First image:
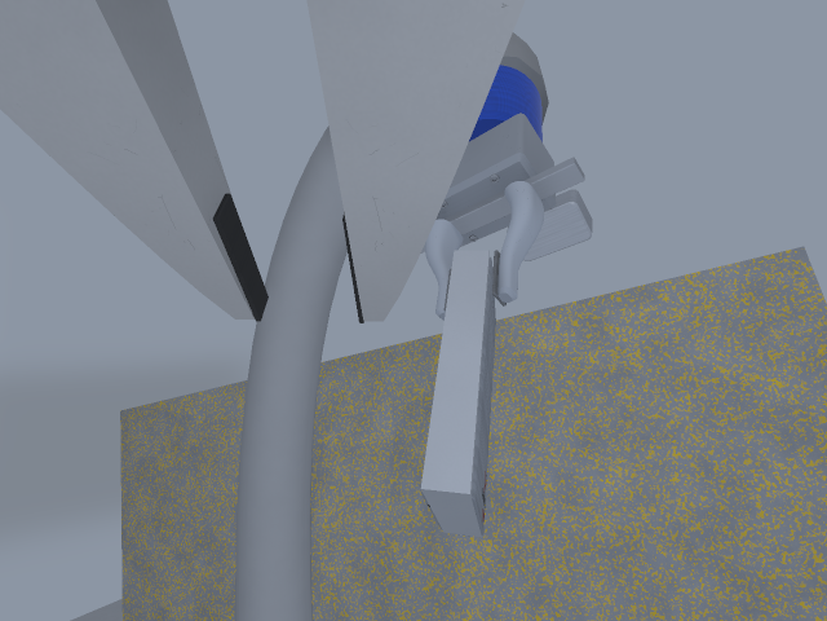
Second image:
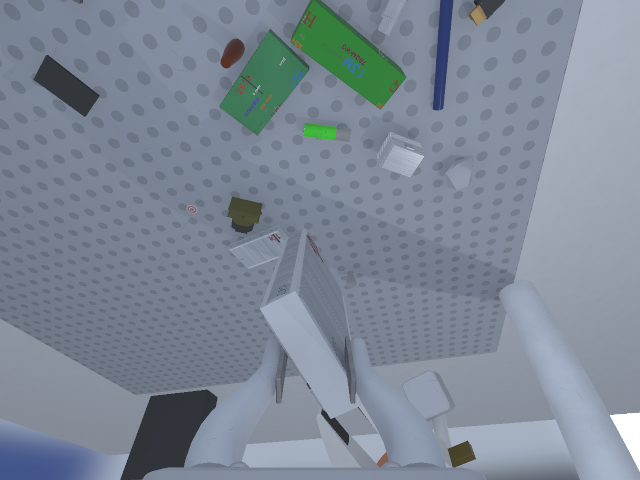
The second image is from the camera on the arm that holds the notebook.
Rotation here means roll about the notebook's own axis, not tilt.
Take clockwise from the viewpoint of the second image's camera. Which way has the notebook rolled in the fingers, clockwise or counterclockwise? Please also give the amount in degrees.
Counterclockwise, 29°
